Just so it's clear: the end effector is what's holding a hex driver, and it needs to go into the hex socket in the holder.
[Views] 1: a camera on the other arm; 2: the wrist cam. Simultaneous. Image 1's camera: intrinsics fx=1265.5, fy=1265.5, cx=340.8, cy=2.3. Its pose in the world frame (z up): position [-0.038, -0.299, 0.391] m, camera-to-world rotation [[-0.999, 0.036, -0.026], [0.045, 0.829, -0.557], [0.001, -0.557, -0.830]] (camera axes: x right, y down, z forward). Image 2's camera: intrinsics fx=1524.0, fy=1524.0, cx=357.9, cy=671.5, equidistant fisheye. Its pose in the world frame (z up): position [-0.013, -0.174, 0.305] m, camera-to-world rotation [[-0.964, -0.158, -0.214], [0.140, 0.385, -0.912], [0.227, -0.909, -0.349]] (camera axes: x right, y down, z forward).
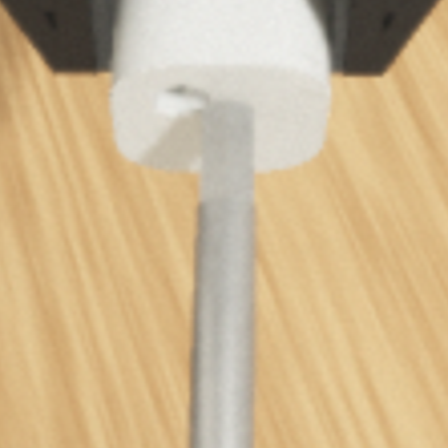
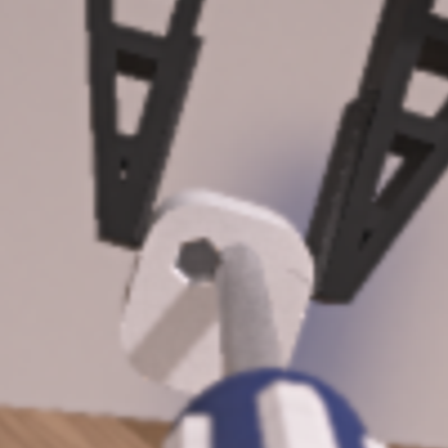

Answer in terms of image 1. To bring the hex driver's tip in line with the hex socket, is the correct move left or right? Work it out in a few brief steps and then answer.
Tip at (228, 109), hex socket at (182, 101)
Gap along the axis ≈ 1.7 mm
Pushed straight in, it lands at (228, 94)
Its miss has a component of 46.1 px right
Scale that way ≈ 10.35 px/mm
Offset = 46.1 / 10.35 = 4.5 mm
Answer: left
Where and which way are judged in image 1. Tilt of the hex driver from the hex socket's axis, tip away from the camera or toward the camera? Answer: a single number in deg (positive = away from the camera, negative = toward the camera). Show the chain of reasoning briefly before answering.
If it were straight, the hex driver would be seen about 62° from end-on
It's seen about 65° from end-on
Its back end leans 65 - 62 = 3° away from the camera, so its tip points toward the camera
Answer: -3
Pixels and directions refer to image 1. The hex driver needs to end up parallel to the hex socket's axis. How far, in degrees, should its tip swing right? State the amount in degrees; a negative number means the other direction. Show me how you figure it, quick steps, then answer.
Tip at (228, 109)
20 mm back along its center line: (224, 315)
If it were straight, that would be at (228, 312)
The difference has a component of 3.7 px left
At about 11.41 px/mm, that's 3.7 / 11.41 = 0.3 mm
Its back end leans asin(0.3 / 20) = 1° that way, so its tip points right
Answer: -1
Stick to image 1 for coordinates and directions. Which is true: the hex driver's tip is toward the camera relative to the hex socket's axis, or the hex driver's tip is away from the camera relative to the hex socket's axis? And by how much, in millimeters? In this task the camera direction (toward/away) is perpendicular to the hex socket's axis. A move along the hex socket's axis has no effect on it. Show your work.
Tip at (228, 109), hex socket at (182, 101)
Gap along the axis ≈ 1.7 mm
Pushed straight in, it lands at (228, 94)
Its miss has a component of 7.4 px toward the camera
Scale that way ≈ 4.9 px/mm
Offset = 7.4 / 4.9 = 1.5 mm
Answer: toward, 1.5 mm
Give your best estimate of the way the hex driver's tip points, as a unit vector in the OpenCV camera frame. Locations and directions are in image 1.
[-0.02, -0.87, 0.50]
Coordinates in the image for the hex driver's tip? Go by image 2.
(237, 263)
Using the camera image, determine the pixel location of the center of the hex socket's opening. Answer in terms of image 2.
(198, 262)
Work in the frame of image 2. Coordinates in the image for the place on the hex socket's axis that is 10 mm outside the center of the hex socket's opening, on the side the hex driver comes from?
(201, 275)
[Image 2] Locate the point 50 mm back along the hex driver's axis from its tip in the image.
(253, 370)
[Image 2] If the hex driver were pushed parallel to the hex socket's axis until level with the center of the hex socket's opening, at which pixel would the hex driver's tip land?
(237, 261)
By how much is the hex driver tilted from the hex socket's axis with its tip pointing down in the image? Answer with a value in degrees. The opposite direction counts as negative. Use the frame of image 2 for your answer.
-2
